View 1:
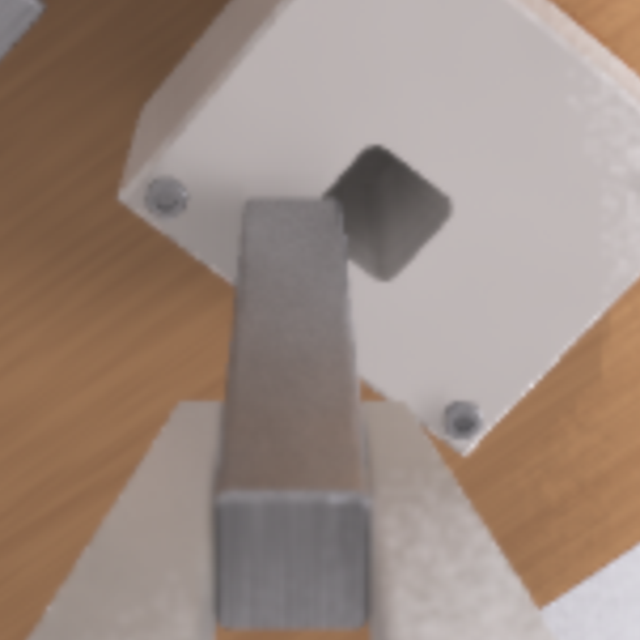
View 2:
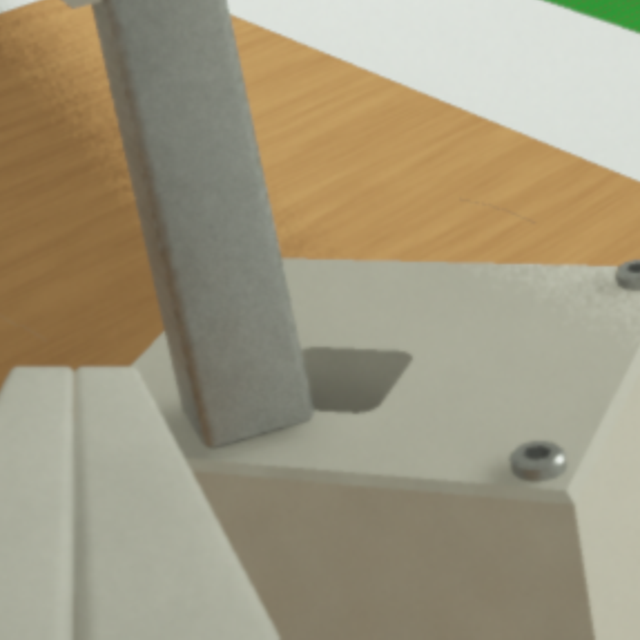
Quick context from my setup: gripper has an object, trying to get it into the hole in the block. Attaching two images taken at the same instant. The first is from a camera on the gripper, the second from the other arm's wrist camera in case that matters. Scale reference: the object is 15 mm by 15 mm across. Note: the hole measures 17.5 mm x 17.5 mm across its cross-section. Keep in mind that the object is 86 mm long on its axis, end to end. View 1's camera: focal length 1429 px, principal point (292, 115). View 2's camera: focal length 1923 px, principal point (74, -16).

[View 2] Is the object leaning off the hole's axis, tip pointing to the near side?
Yes

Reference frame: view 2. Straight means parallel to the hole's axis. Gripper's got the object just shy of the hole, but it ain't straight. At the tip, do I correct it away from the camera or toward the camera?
Away

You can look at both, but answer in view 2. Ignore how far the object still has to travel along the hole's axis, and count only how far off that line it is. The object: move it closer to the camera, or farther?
Farther
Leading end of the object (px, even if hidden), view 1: (292, 242)
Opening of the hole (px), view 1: (379, 214)
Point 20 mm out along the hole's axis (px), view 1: (390, 268)
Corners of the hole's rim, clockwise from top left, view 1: (373, 137), (460, 206), (386, 288), (299, 221)
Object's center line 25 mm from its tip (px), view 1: (292, 308)
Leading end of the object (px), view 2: (247, 415)
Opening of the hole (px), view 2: (335, 378)
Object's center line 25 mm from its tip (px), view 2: (208, 236)
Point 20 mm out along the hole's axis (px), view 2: (309, 240)
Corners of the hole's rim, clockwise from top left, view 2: (299, 345), (418, 351), (373, 414), (249, 406)
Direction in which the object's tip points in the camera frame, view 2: [0.22, 0.96, 0.19]
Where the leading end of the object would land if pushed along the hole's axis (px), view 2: (248, 418)
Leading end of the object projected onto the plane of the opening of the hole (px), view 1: (292, 241)

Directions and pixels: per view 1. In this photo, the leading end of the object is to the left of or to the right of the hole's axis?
Left

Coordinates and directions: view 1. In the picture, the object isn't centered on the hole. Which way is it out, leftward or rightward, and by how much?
Leftward, 13.8 mm
